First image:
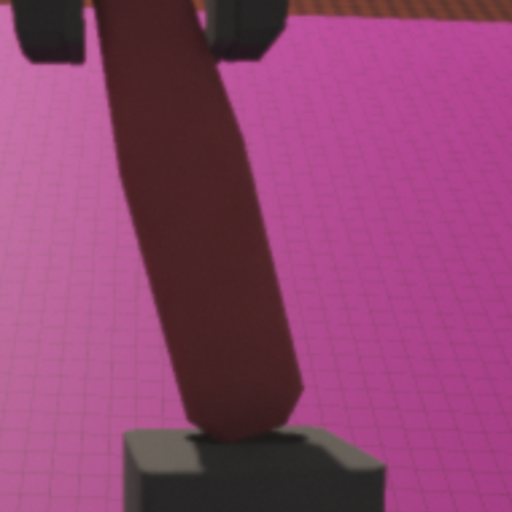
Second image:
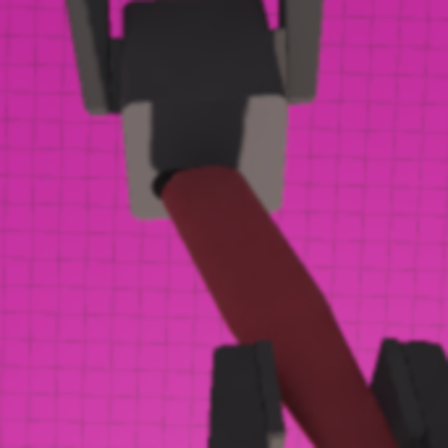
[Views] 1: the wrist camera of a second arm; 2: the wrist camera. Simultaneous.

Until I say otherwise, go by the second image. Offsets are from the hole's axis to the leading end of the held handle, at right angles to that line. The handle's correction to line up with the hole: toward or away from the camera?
Away
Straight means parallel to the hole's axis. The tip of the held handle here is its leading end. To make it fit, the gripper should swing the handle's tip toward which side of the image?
Right
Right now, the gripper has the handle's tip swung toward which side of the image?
Left
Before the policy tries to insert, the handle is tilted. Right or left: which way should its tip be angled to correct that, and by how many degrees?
Right, 16 degrees
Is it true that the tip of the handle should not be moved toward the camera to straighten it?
No
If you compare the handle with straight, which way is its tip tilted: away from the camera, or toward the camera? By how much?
Away from the camera, 4 degrees
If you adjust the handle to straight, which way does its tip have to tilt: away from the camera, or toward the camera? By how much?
Toward the camera, 4 degrees
